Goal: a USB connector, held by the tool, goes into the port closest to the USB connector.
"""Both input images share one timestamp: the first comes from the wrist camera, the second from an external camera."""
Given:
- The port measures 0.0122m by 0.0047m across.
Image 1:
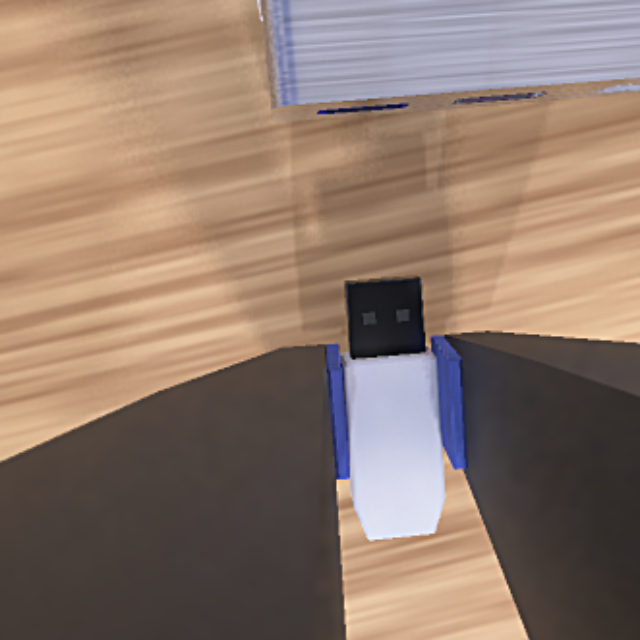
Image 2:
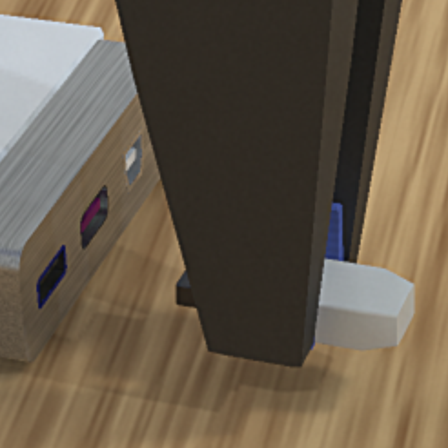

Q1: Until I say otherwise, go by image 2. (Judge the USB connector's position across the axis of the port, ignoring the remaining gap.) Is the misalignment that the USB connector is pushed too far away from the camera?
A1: No
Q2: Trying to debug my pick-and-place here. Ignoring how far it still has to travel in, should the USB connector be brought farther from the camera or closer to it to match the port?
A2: Farther
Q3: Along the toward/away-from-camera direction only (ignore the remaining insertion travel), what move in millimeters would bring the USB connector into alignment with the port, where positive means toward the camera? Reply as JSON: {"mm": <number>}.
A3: {"mm": -2}
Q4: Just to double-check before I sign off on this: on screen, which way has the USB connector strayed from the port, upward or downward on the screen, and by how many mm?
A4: Upward, 4 mm
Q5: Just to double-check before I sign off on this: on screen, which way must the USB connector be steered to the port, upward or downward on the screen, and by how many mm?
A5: Downward, 4 mm
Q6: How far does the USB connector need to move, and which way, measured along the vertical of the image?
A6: 4 mm toward the bottom
